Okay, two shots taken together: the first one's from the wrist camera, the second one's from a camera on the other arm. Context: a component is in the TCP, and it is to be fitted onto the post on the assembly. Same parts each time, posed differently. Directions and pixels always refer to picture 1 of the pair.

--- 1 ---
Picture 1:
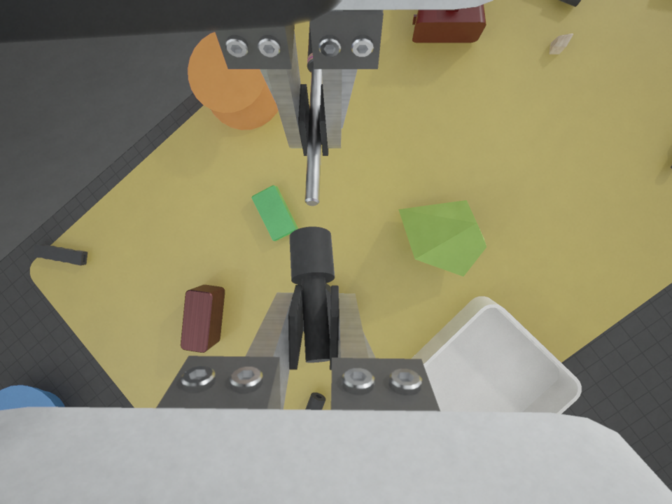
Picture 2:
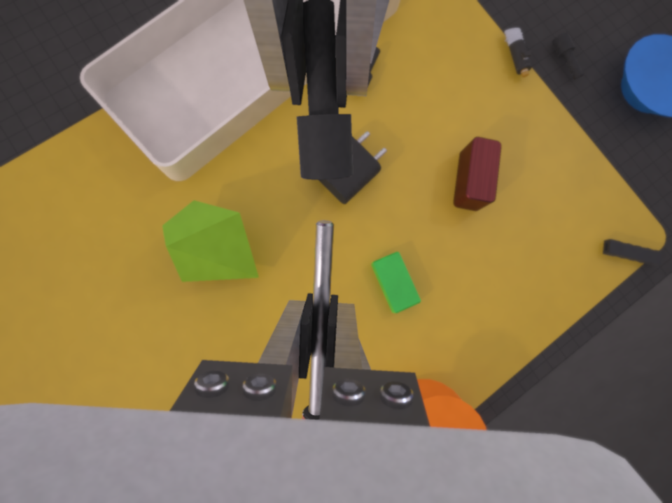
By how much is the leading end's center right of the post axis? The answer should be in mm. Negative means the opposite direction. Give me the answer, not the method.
-0.1
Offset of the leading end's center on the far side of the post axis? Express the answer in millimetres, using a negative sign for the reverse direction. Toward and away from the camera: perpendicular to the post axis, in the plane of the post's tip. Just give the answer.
-1.4
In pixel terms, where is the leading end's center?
(310, 235)

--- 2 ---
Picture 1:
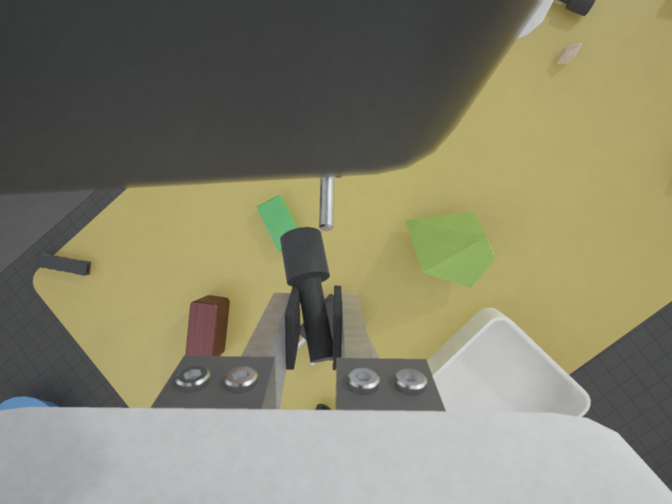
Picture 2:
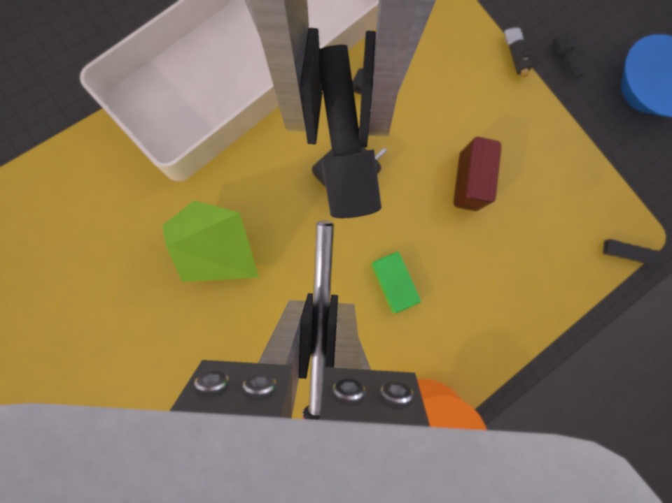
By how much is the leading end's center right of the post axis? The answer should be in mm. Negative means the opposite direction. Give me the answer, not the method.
-8.3
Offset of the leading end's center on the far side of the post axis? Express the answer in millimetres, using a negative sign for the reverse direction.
-1.8
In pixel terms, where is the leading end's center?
(300, 235)

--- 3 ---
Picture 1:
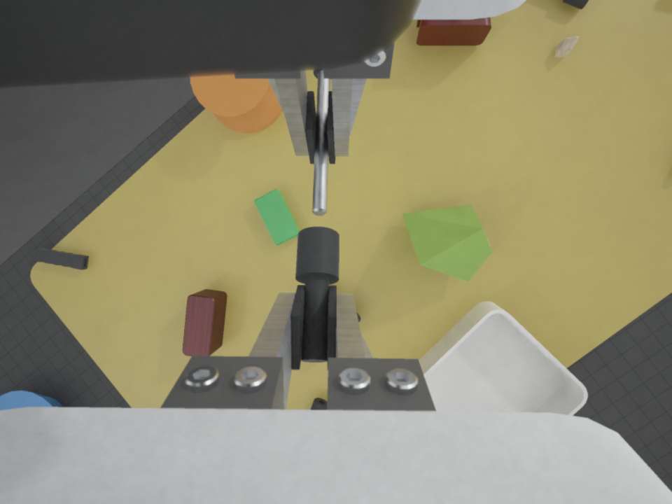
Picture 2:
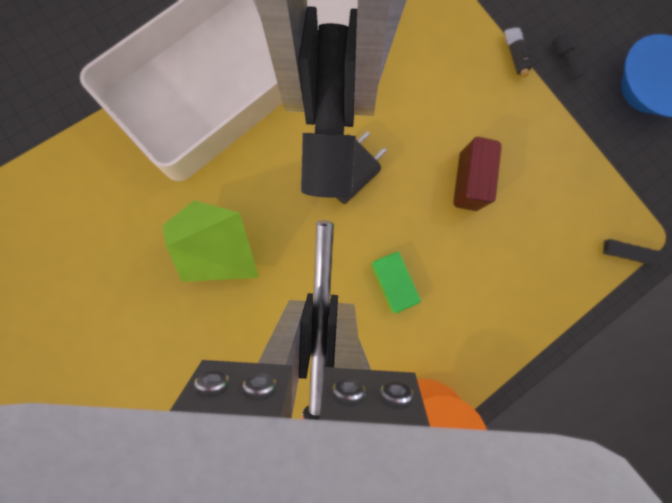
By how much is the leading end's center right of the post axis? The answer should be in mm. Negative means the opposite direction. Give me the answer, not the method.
0.0
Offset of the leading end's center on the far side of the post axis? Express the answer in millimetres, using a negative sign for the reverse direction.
0.0
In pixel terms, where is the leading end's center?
(318, 234)

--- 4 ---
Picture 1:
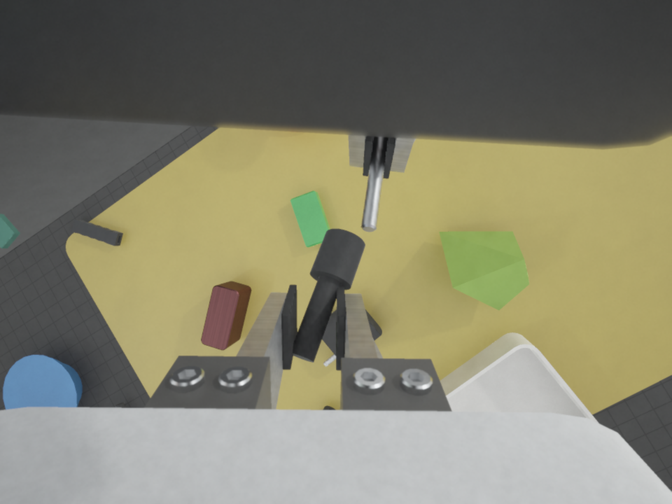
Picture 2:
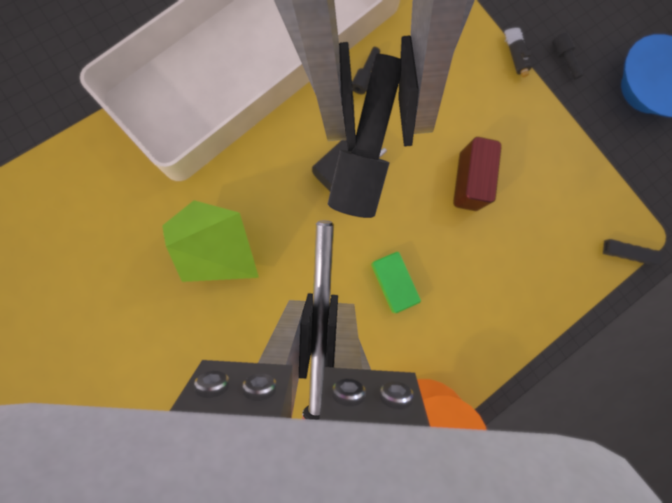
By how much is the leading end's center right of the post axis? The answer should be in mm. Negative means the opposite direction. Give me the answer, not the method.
-6.9
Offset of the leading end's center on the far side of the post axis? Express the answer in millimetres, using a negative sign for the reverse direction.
3.4
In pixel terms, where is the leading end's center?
(345, 238)

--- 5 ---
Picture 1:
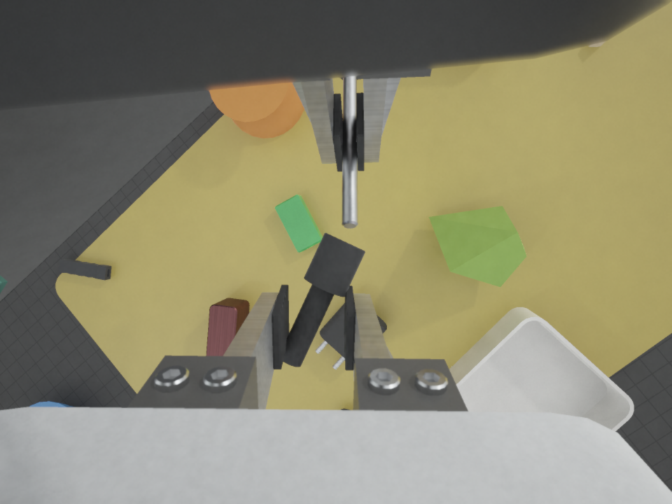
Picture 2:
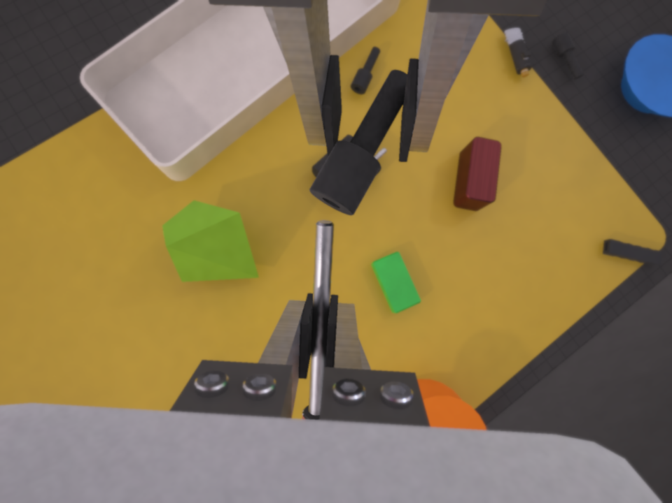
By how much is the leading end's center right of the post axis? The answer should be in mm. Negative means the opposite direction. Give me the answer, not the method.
-1.4
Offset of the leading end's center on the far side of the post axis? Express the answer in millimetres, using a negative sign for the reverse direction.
-0.1
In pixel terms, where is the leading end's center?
(345, 241)

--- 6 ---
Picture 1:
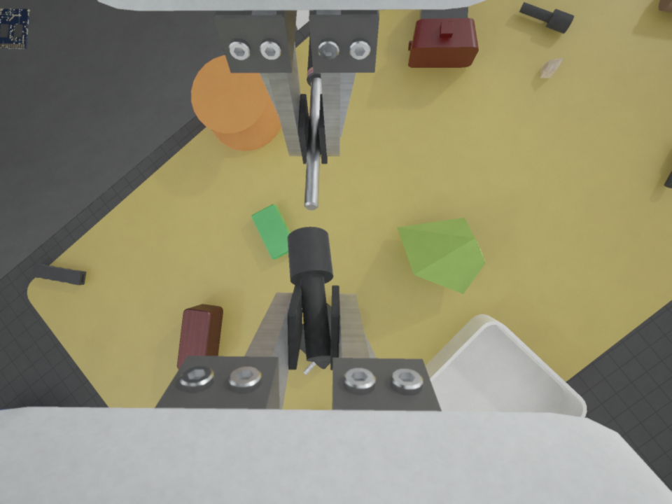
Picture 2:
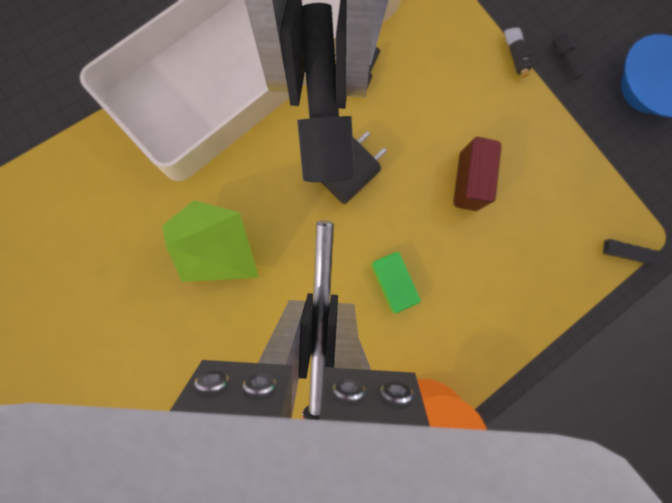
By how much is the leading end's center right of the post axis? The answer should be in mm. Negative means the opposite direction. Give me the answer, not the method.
-0.6
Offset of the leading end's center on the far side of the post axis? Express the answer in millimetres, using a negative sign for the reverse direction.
-1.0
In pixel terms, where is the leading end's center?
(307, 236)
